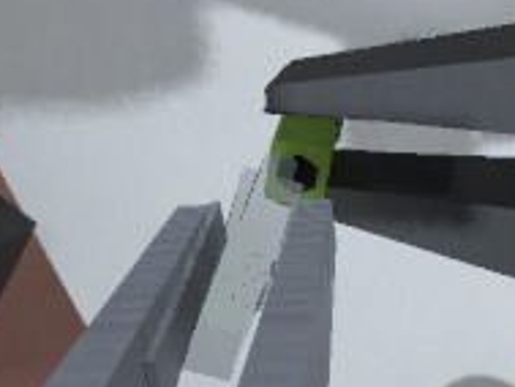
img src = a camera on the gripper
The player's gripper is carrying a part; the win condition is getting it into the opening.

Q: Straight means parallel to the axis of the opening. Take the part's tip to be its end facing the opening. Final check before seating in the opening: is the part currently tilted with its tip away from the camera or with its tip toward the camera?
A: It is tilted with its tip 2° away from the camera.

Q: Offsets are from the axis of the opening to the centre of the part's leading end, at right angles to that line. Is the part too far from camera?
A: No

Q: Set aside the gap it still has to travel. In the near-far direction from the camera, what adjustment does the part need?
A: Move it farther from the camera.

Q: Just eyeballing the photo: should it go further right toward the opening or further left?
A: It should go further right.

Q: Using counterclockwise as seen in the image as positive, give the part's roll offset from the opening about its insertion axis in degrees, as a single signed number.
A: -7
